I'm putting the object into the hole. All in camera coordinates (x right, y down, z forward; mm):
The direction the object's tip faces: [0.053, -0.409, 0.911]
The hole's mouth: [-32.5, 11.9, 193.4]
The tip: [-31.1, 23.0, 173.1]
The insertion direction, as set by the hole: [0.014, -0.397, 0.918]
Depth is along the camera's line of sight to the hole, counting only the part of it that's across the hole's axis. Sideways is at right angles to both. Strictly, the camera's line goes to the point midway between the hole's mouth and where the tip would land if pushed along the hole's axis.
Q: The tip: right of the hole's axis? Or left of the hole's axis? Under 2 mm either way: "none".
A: Right
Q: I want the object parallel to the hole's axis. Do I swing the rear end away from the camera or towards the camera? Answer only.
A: Towards
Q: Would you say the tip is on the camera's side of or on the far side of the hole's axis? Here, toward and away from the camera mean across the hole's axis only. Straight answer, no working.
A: Far side
